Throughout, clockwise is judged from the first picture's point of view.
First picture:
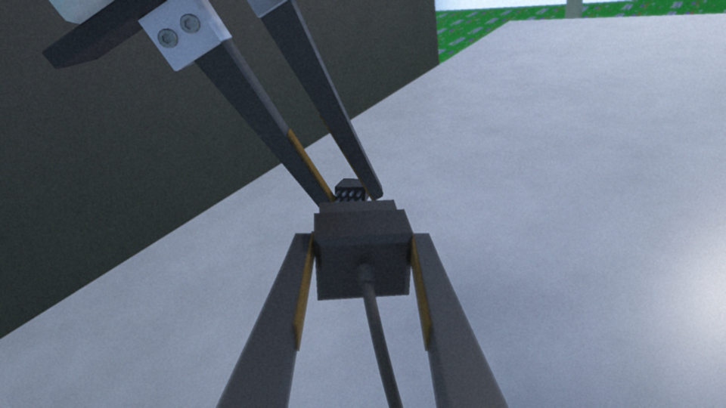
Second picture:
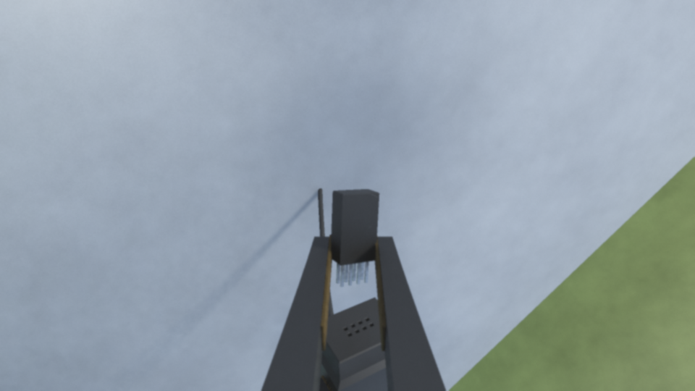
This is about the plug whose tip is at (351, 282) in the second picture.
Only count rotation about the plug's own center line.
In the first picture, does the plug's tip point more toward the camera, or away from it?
Toward

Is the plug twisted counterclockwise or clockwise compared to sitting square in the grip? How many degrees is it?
Clockwise, 28°

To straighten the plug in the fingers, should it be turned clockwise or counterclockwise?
Counterclockwise
